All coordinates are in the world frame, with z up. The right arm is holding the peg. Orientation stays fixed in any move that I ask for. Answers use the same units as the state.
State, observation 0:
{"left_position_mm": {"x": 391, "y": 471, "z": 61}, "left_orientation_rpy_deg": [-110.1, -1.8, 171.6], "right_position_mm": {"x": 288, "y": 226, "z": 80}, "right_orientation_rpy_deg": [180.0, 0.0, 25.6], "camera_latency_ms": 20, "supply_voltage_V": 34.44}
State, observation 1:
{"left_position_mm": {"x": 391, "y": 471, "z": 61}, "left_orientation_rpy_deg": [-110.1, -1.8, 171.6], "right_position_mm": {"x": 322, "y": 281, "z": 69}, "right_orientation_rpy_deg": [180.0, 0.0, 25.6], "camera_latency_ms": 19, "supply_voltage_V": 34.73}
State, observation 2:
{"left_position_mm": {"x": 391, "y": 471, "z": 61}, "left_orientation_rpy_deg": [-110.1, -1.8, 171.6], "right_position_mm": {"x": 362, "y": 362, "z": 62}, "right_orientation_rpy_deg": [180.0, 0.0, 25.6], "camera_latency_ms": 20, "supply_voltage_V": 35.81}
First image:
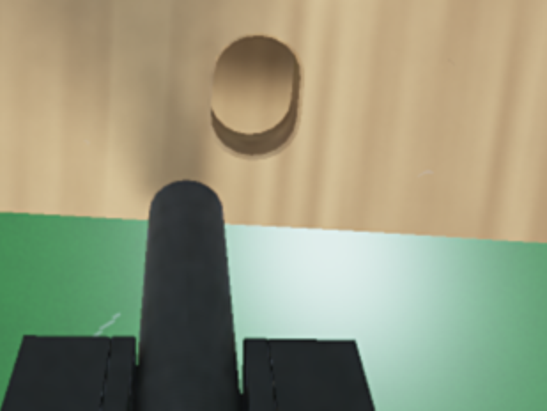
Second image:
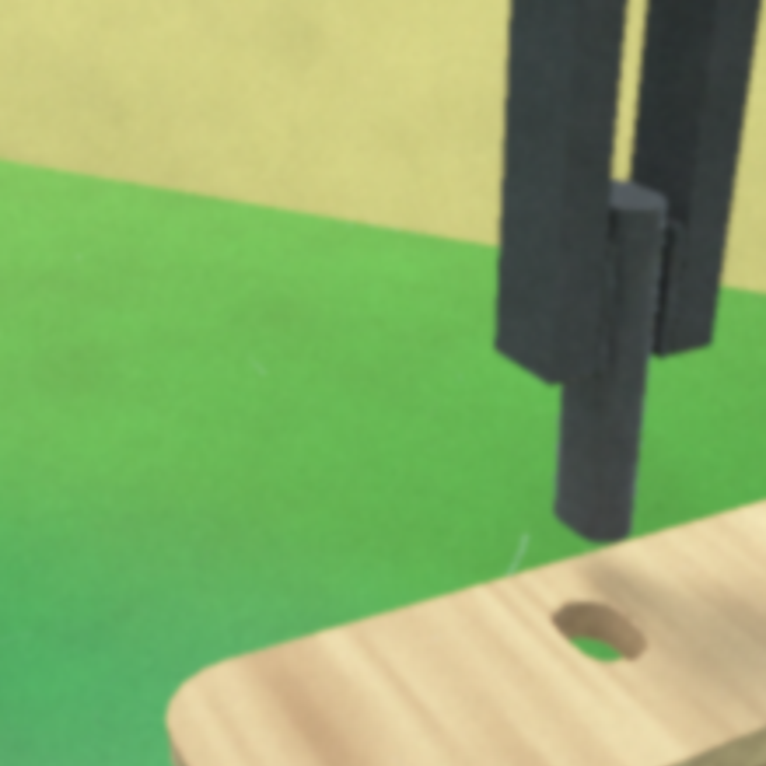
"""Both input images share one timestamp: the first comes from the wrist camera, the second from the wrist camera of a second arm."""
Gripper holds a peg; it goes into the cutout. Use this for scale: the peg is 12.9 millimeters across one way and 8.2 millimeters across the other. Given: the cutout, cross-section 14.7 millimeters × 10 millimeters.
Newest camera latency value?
20 ms

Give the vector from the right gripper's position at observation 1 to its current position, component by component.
{"x": 40, "y": 81, "z": -7}

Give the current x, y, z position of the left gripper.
{"x": 391, "y": 471, "z": 61}

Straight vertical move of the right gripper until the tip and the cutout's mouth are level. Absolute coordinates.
{"x": 362, "y": 362, "z": 54}

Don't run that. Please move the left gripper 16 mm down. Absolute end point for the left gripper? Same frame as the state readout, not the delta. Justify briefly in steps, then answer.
Now at {"x": 391, "y": 471, "z": 61}
Move by {"x": 0, "y": 0, "z": -16}
x: 391 + 0 = 391
y: 471 + 0 = 471
z: 61 - 16 = 45
=> {"x": 391, "y": 471, "z": 45}
